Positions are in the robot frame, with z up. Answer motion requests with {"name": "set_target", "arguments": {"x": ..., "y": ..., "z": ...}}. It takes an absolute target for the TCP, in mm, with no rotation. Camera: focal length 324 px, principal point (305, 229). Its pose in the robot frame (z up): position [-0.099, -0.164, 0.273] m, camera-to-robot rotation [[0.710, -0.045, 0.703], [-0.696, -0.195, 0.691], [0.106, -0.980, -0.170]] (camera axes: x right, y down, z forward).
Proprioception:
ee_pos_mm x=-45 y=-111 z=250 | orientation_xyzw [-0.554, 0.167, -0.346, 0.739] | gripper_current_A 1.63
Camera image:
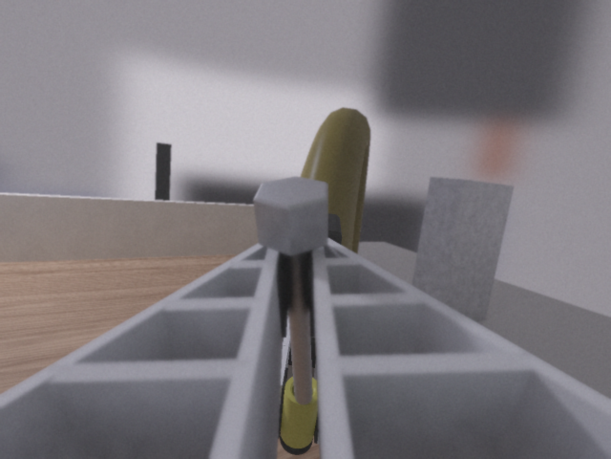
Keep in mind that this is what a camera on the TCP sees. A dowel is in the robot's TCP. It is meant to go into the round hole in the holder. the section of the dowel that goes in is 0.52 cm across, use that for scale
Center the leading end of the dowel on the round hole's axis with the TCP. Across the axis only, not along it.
{"name": "set_target", "arguments": {"x": -43, "y": -108, "z": 251}}

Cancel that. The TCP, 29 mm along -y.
{"name": "set_target", "arguments": {"x": -45, "y": -140, "z": 250}}
